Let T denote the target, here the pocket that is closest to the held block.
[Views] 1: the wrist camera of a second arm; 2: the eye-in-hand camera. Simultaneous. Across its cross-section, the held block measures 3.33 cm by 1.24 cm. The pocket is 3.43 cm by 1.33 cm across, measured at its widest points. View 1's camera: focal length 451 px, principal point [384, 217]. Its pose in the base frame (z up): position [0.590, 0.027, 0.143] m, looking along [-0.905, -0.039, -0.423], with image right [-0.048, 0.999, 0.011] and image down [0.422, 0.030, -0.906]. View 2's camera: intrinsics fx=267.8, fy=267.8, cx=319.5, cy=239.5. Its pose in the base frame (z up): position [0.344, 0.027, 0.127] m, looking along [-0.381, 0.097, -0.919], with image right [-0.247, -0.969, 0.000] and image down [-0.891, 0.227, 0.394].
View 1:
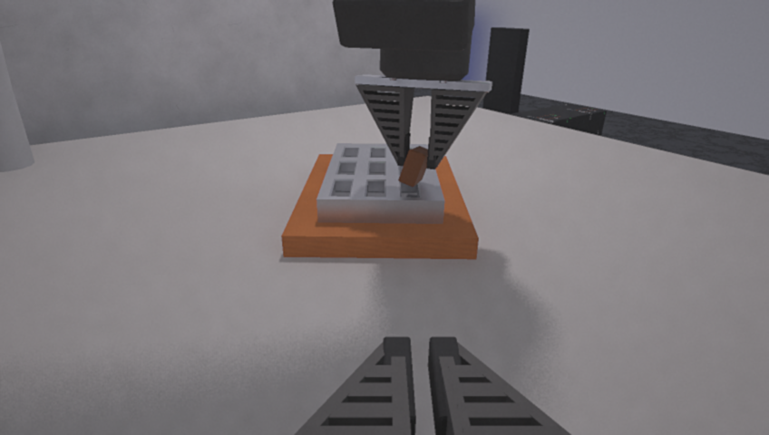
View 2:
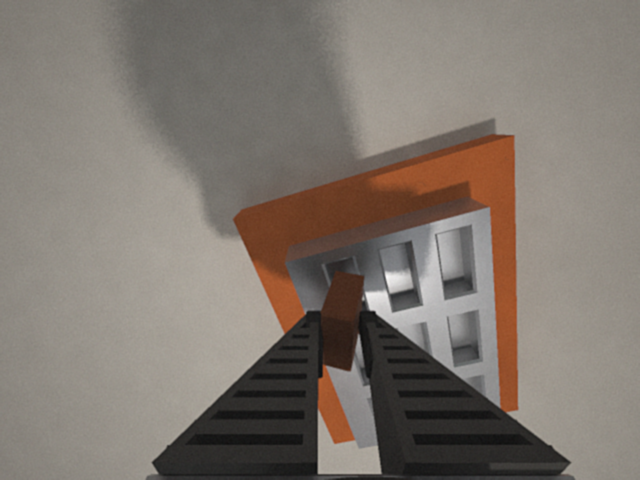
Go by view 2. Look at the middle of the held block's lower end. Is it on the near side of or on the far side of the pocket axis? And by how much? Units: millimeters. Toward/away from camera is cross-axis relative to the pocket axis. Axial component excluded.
0.0 mm

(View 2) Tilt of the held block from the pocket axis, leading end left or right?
right

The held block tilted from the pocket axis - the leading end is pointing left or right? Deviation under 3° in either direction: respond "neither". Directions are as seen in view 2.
right

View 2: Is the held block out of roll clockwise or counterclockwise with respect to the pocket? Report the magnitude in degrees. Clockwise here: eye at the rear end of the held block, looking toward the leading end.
17° clockwise

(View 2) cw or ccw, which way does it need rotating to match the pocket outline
ccw

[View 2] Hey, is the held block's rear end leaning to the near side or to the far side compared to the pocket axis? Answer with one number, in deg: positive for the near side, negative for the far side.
-8

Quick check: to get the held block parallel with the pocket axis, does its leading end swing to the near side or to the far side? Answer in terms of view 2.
far side
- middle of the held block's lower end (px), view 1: [410, 181]
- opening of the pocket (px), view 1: [409, 188]
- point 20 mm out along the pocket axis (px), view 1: [410, 162]
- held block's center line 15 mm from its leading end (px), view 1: [417, 162]
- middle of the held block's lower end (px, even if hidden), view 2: [349, 299]
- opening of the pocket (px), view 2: [347, 292]
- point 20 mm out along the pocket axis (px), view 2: [352, 319]
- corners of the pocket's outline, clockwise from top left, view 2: [324, 265], [352, 258], [369, 316], [343, 322]
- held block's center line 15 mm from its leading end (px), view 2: [342, 325]
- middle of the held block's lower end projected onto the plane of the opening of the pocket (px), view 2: [347, 292]
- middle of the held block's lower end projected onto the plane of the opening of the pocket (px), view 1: [409, 188]

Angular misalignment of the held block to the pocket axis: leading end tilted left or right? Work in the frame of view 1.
left

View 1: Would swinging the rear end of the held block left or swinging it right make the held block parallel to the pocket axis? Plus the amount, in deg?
19° left
